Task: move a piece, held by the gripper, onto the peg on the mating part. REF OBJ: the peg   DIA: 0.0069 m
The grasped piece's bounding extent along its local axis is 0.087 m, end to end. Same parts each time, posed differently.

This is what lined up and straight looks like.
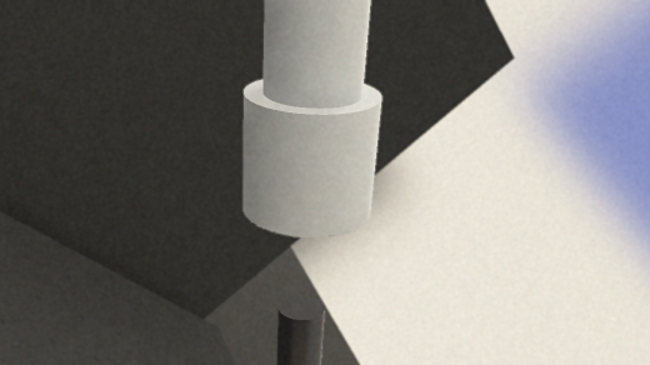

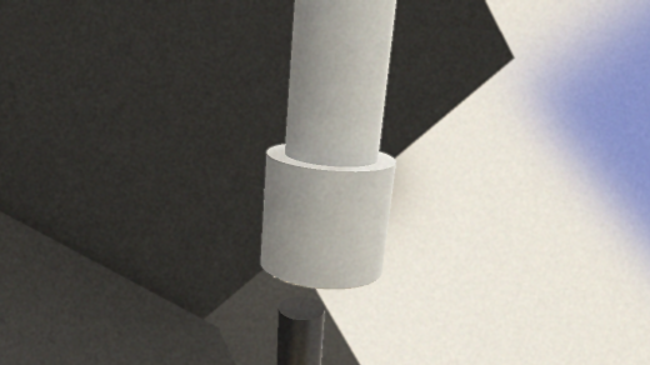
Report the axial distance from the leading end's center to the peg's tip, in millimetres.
7

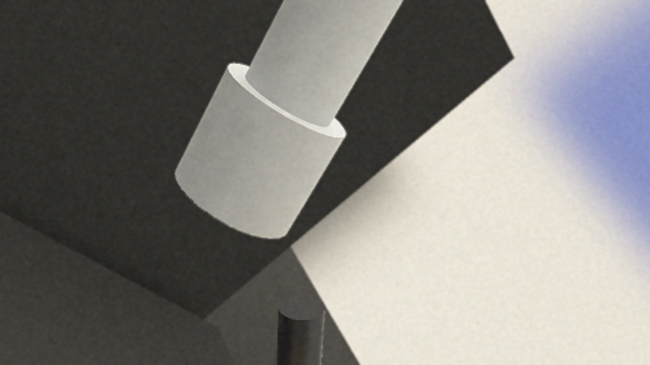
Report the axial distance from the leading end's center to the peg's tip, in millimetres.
16
